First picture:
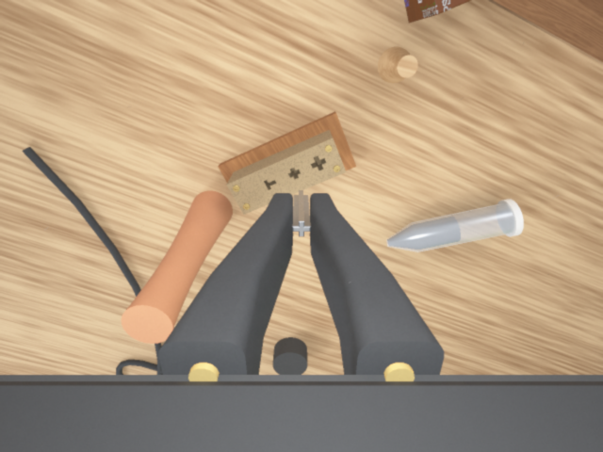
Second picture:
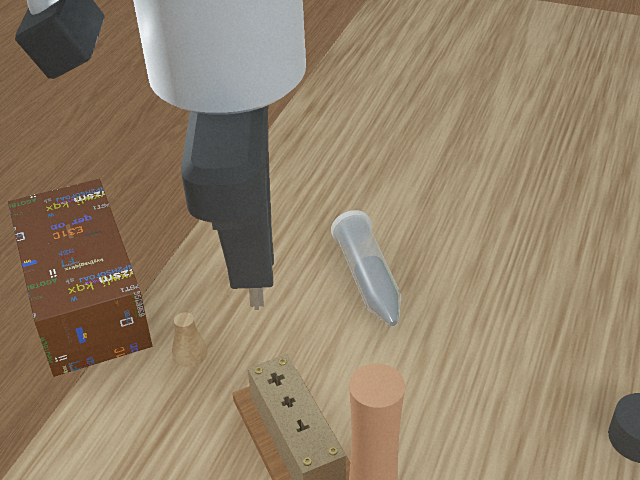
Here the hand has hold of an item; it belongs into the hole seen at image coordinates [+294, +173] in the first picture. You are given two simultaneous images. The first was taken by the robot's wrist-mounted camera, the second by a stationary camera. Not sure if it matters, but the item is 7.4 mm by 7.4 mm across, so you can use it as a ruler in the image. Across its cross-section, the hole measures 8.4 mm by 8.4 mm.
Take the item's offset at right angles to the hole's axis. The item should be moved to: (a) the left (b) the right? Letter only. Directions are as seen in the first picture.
a
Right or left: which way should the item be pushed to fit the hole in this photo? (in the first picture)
It should be pushed to the left.
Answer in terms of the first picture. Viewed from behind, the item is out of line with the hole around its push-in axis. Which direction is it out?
Clockwise
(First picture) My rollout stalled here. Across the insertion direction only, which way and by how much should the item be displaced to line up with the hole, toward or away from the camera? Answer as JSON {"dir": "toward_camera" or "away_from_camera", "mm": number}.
{"dir": "away_from_camera", "mm": 14}
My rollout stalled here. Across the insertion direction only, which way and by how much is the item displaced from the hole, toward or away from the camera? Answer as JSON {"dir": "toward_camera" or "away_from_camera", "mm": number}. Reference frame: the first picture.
{"dir": "toward_camera", "mm": 14}
